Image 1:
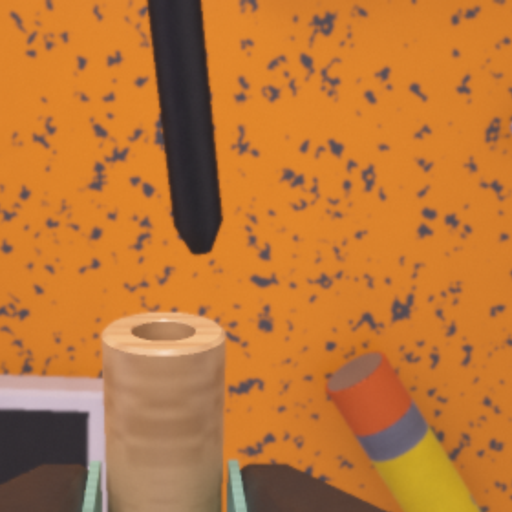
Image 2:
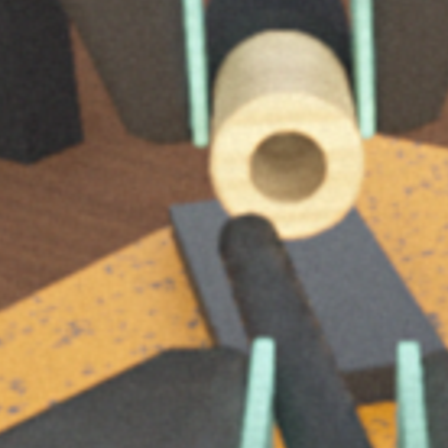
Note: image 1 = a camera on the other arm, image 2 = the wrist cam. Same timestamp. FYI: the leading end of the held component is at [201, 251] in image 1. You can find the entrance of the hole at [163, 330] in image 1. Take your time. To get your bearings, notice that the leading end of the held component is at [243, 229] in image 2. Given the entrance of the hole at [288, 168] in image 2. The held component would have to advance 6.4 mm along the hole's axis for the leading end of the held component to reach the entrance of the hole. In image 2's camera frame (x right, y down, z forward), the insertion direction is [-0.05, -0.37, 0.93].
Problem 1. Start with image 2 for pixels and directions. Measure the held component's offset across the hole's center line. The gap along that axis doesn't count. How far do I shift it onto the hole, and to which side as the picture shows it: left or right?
3 mm to the right

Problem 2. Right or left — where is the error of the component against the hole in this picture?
Left

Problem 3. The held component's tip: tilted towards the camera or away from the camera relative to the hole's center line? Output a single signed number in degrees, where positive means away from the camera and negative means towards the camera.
0.1

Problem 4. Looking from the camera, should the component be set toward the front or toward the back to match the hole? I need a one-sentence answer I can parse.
It should be set toward the front.

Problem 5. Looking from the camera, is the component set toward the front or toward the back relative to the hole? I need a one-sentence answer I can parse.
It is set toward the back.
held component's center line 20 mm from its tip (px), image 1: [174, 5]
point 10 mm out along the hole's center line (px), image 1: [163, 217]
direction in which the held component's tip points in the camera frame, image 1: [0.12, 0.90, 0.42]
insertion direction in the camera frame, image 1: [0.00, 0.91, 0.42]
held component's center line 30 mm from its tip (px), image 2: [312, 407]
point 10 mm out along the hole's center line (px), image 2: [292, 212]
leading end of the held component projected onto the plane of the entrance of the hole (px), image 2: [243, 200]
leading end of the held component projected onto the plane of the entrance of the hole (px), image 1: [200, 321]
